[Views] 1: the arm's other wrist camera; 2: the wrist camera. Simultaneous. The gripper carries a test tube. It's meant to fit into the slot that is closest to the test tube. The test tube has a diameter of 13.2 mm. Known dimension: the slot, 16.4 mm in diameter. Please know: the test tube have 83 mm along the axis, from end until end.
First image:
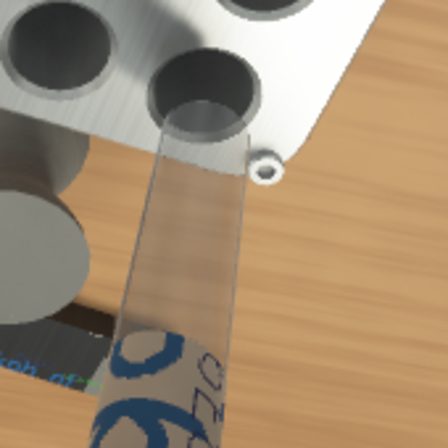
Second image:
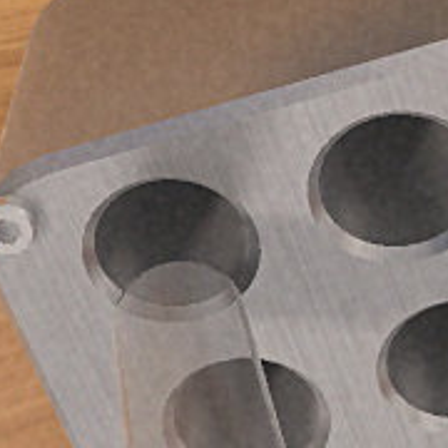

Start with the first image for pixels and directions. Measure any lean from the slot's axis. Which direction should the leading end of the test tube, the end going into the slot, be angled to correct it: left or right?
left

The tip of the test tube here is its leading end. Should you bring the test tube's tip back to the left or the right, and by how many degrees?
The left, 13°

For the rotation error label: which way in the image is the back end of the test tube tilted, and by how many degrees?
Left, 13°

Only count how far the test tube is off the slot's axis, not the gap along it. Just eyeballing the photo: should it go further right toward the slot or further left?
It should go further right.

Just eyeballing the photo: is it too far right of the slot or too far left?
It's too far left.

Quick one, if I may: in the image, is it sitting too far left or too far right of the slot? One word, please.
left

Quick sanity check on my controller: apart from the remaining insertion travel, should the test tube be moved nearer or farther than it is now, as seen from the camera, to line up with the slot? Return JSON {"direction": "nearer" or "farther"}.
{"direction": "farther"}

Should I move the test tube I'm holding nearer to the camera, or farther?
I should move it farther.
